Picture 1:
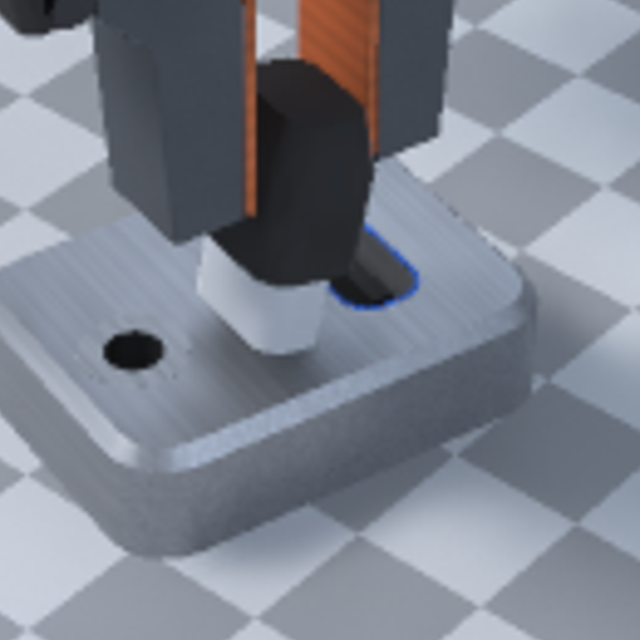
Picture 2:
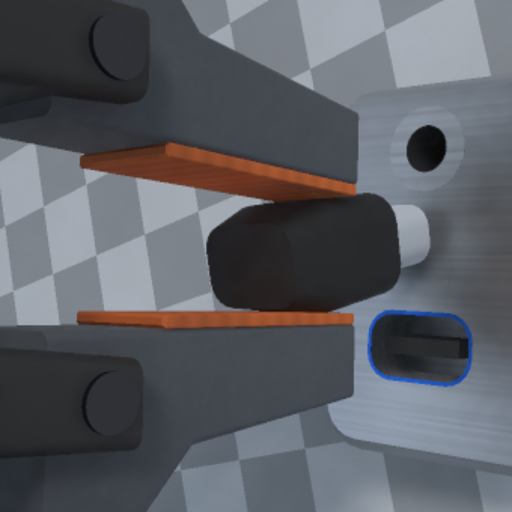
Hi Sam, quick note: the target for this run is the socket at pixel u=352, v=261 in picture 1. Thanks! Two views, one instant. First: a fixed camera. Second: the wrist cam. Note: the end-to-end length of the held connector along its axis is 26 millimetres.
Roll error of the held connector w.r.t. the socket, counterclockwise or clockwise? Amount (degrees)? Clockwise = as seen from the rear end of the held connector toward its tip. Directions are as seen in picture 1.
Counterclockwise, 2 deg

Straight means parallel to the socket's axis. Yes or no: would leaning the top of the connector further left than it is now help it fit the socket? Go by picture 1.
yes

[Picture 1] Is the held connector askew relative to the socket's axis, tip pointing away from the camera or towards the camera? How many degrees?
Towards, 7 deg

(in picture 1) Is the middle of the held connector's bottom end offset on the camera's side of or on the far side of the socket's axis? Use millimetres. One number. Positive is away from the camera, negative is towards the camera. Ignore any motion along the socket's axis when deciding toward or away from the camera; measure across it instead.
-12

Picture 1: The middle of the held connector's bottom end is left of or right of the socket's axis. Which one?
Left

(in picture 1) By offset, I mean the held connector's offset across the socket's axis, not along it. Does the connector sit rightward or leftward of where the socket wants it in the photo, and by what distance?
Leftward, 10 mm
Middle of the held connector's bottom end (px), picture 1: (255, 314)
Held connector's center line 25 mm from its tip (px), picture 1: (300, 99)
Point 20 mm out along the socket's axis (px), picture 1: (355, 105)
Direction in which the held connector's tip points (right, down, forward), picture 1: [-0.19, 0.86, 0.47]
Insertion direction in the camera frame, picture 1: [-0.02, 0.82, 0.58]
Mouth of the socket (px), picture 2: (417, 347)
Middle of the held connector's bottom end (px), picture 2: (383, 235)
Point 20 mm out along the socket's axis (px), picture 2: (325, 354)
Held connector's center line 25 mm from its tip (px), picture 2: (255, 265)
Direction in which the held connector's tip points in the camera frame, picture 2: [0.56, -0.20, 0.81]
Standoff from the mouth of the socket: 3 mm
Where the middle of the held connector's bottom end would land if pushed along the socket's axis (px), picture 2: (394, 236)
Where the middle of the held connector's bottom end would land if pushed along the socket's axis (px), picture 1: (255, 334)
